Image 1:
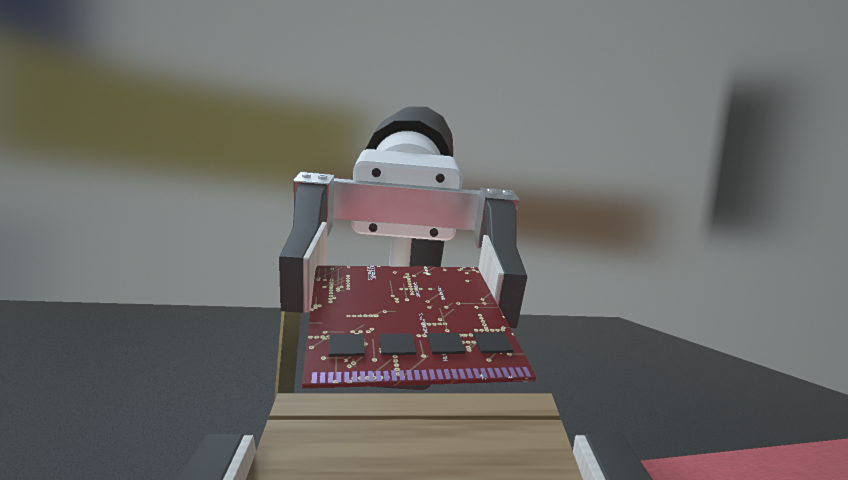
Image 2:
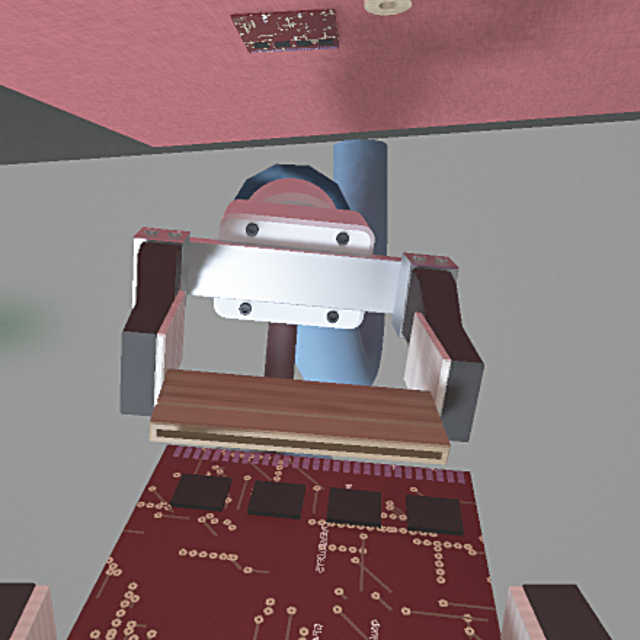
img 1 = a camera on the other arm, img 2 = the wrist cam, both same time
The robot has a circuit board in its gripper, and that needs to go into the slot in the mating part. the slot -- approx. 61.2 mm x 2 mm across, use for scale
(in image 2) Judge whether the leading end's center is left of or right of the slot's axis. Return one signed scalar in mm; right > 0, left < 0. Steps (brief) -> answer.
Leading end at (315, 460), slot at (301, 444)
Gap along the axis ≈ 8.0 mm
Pushed straight in, it lands at (313, 437)
Its miss has a component of 13.0 px right
Scale that way ≈ 4.7 px/mm
Offset = 13.0 / 4.7 = 2.8 mm
Final answer: 2.8
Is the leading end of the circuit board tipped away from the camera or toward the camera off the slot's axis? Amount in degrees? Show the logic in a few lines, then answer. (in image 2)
If it were straight, the circuit board would be seen about 37° from end-on
It's seen about 37° from end-on
Its rear end leans 37 - 37 = 0°
Final answer: 0°
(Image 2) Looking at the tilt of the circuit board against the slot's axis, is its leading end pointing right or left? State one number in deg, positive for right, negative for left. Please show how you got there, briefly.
Leading end at (315, 460)
30 mm back along its center line: (296, 575)
If it were straight, that would be at (322, 577)
The difference has a component of 25.7 px left
At about 6.29 px/mm, that's 25.7 / 6.29 = 4.1 mm
Its rear end leans asin(4.1 / 30) = 8° that way, so its leading end points right
Final answer: 8
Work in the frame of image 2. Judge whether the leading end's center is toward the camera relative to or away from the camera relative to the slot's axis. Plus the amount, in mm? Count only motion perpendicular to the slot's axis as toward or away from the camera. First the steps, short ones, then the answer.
Leading end at (315, 460), slot at (301, 444)
Gap along the axis ≈ 8.0 mm
Pushed straight in, it lands at (313, 437)
Its miss has a component of 7.0 px toward the camera
Scale that way ≈ 3.91 px/mm
Offset = 7.0 / 3.91 = 1.8 mm
Final answer: Toward, 1.8 mm
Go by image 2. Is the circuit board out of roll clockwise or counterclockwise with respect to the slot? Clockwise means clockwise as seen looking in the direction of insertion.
Counterclockwise
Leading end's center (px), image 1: (424, 383)
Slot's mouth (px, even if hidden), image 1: (414, 400)
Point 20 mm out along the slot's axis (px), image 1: (414, 345)
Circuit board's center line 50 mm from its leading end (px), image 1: (402, 282)
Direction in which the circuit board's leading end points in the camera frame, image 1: [0.14, 0.44, -0.89]
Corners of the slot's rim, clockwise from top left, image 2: (159, 429), (440, 451), (438, 459), (159, 437)
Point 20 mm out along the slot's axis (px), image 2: (303, 509)
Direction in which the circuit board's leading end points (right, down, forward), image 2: [0.12, -0.38, 0.91]
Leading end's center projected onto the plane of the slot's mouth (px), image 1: (424, 406)
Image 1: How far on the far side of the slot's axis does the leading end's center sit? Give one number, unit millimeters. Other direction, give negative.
2.2
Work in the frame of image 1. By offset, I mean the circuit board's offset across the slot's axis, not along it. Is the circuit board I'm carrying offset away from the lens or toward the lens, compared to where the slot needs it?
It's offset away from the lens.
